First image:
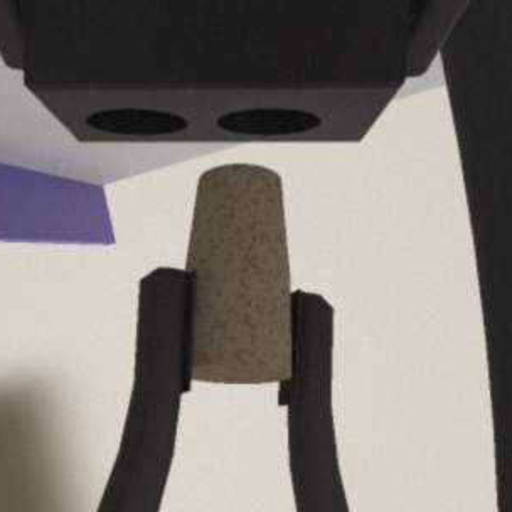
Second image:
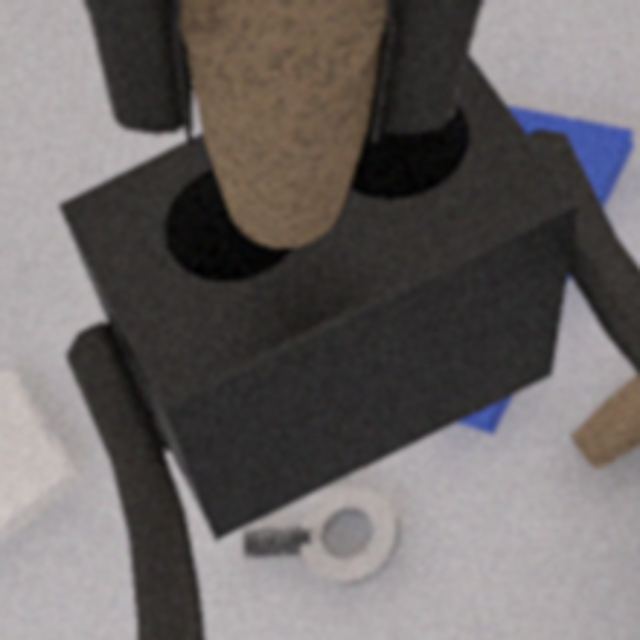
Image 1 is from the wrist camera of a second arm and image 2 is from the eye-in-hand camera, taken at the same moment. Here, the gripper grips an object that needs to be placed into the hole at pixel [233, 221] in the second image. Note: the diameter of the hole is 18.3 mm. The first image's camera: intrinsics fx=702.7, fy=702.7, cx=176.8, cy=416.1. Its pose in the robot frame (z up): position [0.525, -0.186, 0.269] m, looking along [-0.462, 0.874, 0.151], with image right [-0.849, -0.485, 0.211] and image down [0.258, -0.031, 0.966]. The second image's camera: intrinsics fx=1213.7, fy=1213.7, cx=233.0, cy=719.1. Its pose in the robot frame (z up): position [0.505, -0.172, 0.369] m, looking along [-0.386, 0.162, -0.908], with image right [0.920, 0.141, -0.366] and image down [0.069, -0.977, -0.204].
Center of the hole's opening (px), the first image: (268, 122)
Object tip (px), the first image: (239, 182)
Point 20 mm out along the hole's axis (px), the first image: (263, 239)
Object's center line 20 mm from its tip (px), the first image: (236, 300)
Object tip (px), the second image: (285, 189)
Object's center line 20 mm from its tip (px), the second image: (283, 88)
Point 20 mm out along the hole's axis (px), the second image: (205, 99)
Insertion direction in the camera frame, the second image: [0.16, 0.30, 0.94]
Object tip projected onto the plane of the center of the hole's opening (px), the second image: (296, 255)
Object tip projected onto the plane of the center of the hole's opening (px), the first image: (242, 108)
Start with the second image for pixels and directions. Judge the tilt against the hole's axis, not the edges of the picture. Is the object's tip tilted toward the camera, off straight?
No.
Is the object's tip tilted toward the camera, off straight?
No.
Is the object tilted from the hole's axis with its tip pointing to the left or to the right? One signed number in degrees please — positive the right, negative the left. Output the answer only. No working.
-4
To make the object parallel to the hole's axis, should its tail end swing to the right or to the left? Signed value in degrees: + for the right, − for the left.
-4
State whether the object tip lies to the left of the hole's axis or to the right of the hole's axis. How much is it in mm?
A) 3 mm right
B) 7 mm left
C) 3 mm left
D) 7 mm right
D
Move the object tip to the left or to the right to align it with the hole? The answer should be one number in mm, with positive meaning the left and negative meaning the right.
7
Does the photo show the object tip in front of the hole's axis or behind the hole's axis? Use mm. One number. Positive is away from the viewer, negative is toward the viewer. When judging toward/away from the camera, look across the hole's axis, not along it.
-7
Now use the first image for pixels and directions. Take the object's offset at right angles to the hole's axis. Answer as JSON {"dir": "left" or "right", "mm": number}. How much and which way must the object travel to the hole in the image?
{"dir": "right", "mm": 5}
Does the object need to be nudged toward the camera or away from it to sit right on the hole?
Away from it
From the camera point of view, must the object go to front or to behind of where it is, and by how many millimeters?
To behind, 9 mm
